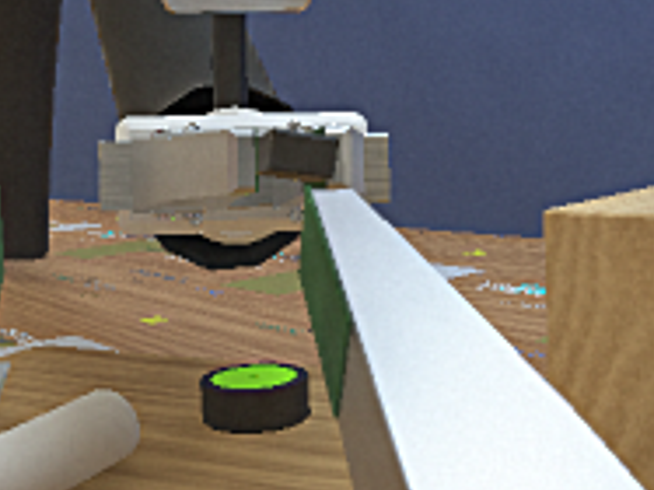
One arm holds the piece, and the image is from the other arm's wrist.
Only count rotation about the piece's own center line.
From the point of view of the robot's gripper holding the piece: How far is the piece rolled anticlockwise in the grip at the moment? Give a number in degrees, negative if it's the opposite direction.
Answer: 10
